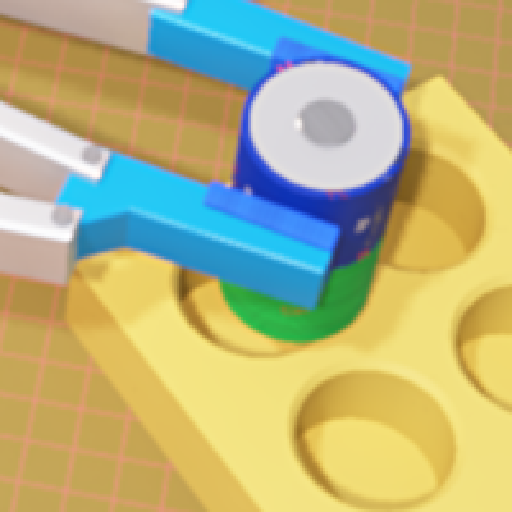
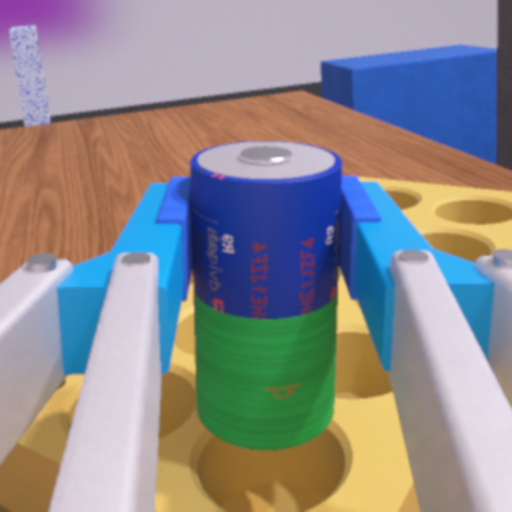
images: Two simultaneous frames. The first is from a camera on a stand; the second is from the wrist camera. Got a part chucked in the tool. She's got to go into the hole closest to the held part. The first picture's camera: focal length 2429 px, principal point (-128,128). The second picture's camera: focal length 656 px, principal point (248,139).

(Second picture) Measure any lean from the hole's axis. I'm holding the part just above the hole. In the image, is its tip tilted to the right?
No
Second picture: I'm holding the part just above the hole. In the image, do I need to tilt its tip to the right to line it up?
Yes
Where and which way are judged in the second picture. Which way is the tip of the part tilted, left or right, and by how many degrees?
Left, 4 degrees
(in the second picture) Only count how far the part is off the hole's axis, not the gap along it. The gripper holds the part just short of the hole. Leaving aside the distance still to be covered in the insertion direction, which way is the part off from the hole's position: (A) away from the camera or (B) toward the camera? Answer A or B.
A
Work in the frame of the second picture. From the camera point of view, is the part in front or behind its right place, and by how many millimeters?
Behind, 7.6 mm
